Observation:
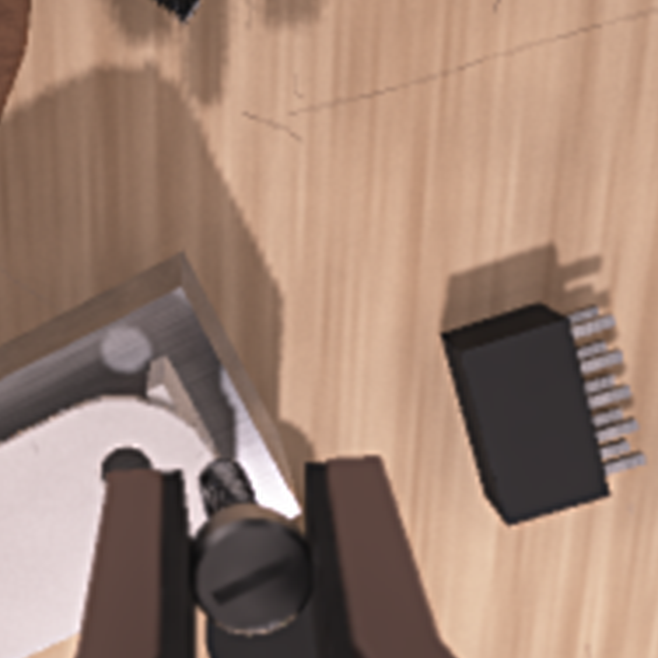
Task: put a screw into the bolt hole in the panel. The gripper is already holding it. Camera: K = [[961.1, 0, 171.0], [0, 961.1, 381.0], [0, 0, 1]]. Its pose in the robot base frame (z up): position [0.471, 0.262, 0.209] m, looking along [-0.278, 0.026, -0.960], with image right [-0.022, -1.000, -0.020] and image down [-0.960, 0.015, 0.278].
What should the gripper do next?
Tilt the screw's tail end 4.2° left and 2.3° away from the camera, pivoting on its tip. Move the screw 15 mm left and 3 mm away from the camera. Then push it straight in.

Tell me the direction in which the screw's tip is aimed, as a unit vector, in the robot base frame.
[-0.03, 0.08, -1.00]

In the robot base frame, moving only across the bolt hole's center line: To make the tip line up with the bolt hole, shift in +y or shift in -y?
+y

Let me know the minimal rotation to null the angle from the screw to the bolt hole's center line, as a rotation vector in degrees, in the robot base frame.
[-4, -2, 0]

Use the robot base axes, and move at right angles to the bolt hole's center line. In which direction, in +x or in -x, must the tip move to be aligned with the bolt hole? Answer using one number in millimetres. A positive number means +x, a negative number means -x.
-2
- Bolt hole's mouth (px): [126, 472]
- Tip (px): [223, 481]
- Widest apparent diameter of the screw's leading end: 50 px
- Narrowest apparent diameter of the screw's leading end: 47 px
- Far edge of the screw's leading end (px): [221, 504]
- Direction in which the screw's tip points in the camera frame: [-0.06, -0.24, 0.97]
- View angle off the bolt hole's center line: 21.9°
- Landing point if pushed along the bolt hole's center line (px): [221, 462]
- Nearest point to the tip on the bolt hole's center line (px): [123, 491]
